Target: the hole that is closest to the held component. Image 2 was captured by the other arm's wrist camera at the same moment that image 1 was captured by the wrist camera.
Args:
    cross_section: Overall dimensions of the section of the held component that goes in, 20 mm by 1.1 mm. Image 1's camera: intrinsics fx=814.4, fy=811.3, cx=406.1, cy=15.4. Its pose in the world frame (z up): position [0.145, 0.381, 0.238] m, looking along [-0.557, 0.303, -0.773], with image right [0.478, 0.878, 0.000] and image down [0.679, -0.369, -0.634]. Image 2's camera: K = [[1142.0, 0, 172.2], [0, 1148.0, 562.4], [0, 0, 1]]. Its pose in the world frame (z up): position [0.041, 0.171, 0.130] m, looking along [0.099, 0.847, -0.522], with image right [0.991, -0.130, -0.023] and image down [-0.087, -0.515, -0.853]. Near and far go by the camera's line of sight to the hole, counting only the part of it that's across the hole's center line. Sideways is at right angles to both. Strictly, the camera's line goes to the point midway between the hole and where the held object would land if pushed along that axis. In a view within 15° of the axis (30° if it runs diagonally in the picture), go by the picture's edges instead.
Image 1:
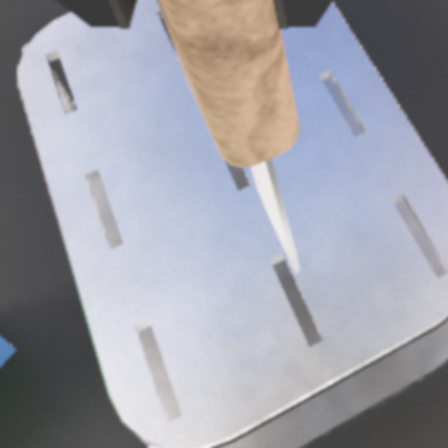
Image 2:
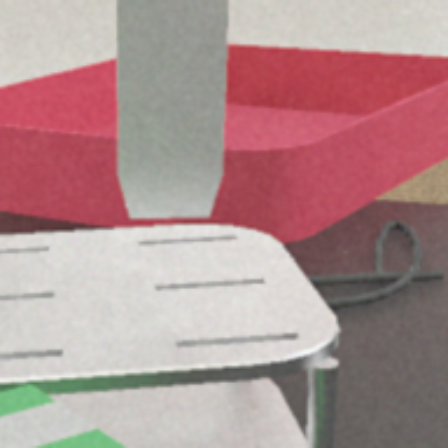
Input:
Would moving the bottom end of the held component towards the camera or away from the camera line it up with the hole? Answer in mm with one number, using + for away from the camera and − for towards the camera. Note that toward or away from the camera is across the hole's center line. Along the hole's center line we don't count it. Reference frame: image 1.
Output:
-7.7

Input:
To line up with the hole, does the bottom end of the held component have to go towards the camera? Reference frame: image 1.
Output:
Yes

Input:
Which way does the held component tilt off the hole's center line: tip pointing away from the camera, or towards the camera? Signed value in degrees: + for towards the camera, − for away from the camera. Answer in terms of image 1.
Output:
-2

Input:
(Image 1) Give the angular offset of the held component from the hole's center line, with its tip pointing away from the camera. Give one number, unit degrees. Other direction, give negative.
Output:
+2
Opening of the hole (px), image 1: (295, 298)
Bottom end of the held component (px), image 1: (282, 241)
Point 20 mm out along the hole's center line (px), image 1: (285, 262)
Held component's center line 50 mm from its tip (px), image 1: (249, 127)
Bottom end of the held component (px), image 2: (169, 217)
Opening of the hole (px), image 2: (210, 284)
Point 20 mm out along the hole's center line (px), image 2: (209, 180)
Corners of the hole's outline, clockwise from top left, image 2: (153, 285), (263, 278), (266, 283), (155, 290)
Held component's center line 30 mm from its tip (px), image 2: (172, 48)
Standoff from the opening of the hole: 13.2 mm
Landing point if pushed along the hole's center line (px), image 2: (171, 284)
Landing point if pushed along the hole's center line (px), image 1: (289, 266)
